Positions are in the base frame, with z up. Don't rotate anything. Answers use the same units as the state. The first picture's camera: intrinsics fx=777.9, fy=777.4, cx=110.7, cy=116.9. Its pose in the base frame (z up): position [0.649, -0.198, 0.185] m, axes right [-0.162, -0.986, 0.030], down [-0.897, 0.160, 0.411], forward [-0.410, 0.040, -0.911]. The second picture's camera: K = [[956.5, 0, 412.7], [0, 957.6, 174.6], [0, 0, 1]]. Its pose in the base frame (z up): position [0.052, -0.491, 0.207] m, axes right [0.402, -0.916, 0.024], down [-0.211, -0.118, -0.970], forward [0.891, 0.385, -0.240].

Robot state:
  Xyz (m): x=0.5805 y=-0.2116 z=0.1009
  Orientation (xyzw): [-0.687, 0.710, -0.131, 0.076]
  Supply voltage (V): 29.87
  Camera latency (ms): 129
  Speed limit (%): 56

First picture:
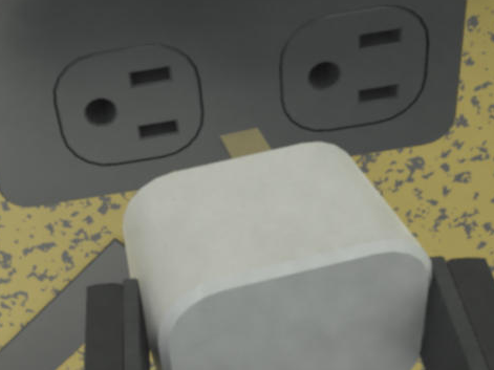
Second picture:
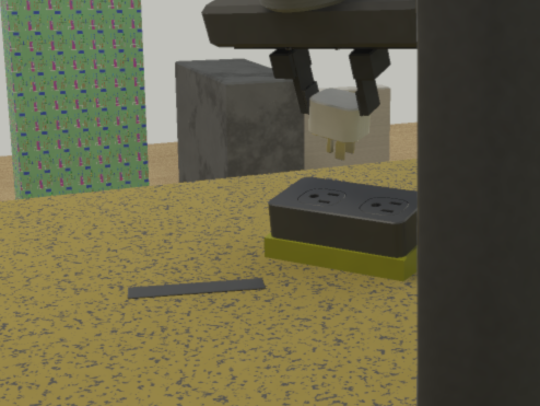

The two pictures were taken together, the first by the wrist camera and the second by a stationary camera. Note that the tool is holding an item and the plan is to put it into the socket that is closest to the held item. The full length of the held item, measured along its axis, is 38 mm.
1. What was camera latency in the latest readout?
129 ms

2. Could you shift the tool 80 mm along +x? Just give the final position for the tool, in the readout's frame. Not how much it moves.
x=0.6605 y=-0.2116 z=0.1009
